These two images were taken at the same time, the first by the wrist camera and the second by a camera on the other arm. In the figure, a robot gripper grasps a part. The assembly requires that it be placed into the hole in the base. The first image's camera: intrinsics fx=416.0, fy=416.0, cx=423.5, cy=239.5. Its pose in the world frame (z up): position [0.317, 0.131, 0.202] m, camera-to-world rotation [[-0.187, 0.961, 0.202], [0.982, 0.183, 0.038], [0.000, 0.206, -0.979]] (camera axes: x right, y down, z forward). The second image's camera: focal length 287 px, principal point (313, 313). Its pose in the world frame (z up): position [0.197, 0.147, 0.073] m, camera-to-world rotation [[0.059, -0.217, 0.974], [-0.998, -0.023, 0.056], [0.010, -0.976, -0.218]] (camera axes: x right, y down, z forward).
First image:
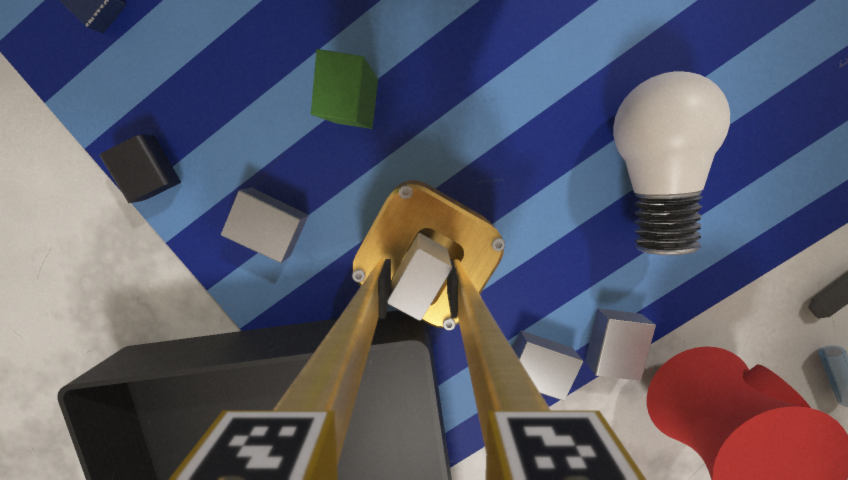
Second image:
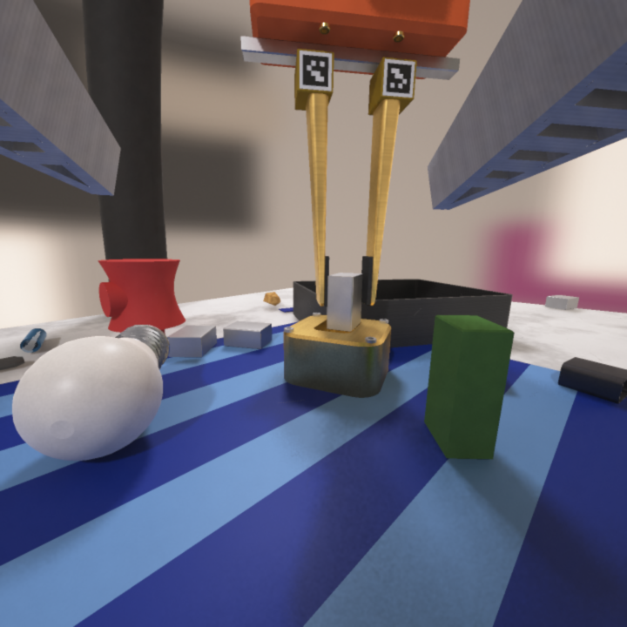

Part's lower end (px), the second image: (344, 325)
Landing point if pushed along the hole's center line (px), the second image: (344, 325)
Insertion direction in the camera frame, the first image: [0.00, -0.21, 0.98]
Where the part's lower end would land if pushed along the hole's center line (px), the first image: (420, 263)
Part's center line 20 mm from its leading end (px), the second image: (345, 292)
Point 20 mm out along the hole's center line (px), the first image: (427, 281)
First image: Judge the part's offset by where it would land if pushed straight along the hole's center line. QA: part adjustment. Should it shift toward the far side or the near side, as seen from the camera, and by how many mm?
Far side, 1.8 mm
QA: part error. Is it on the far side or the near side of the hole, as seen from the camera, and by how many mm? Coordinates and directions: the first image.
Near side, 1.8 mm
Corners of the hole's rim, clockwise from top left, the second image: (311, 329), (329, 317), (362, 321), (349, 334)
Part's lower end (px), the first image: (420, 263)
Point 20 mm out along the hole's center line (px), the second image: (339, 291)
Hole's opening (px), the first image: (427, 267)
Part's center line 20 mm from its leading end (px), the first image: (419, 277)
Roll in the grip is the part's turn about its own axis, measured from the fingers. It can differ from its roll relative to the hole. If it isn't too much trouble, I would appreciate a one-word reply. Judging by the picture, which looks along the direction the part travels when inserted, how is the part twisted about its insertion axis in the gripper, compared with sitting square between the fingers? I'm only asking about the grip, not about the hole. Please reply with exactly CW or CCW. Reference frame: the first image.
CW
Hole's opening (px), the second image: (338, 325)
